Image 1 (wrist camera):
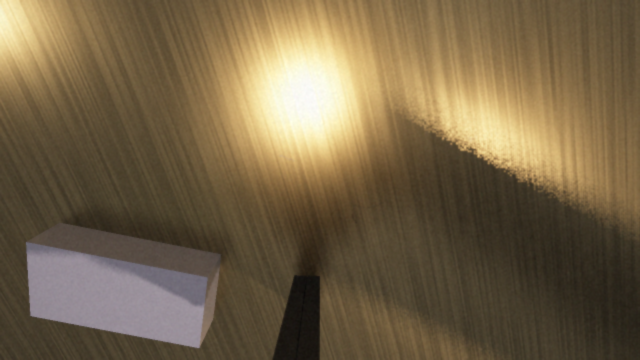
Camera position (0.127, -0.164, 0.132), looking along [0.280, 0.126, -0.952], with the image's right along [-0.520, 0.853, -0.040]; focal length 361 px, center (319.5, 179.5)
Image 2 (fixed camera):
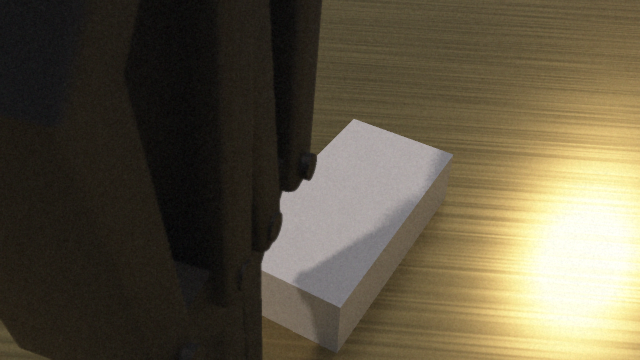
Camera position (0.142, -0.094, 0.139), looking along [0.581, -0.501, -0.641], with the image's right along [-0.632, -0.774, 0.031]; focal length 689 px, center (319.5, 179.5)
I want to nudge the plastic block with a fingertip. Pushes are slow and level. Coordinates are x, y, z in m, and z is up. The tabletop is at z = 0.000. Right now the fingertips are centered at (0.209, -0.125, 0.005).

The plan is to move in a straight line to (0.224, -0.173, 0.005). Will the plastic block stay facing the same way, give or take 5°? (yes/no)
no

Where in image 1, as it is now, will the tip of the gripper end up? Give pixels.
(189, 267)

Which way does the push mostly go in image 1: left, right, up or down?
left

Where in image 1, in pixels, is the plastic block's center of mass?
(128, 284)
